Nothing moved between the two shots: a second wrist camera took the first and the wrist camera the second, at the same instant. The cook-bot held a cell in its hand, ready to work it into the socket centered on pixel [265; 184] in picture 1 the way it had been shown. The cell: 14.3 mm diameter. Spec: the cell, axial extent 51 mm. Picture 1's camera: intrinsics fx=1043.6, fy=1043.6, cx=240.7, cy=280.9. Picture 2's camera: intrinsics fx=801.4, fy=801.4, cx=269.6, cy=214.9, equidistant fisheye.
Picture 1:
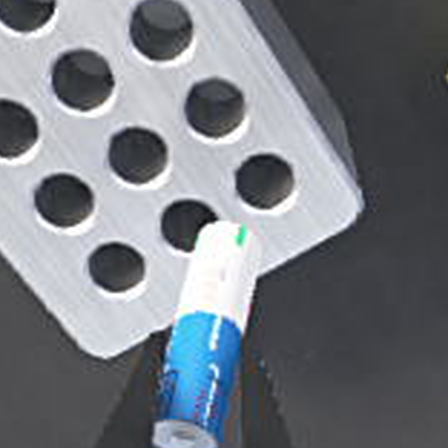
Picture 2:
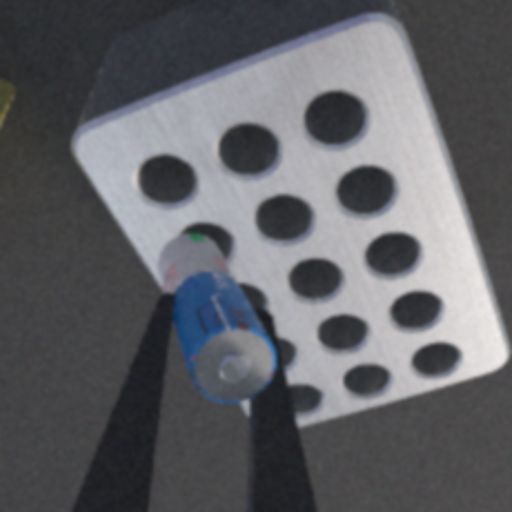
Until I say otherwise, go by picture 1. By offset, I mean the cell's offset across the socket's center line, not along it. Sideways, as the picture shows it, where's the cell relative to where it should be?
Too far left
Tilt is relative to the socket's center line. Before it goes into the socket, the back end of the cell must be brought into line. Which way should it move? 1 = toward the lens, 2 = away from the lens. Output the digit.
1
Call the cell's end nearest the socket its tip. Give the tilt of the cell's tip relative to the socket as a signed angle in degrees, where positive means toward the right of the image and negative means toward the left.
+11°
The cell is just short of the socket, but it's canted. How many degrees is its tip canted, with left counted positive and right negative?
-11°
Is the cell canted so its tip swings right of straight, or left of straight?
Right
